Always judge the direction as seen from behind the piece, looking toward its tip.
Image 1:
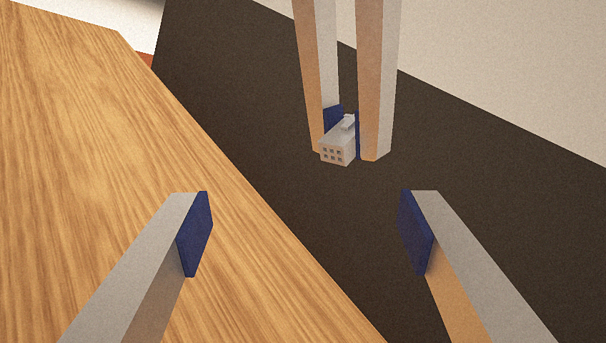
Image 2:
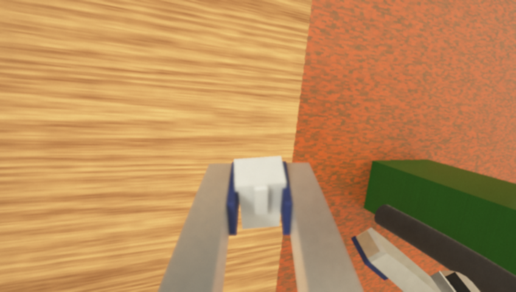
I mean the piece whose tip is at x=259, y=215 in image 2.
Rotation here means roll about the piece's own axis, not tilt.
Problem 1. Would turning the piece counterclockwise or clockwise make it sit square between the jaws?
clockwise
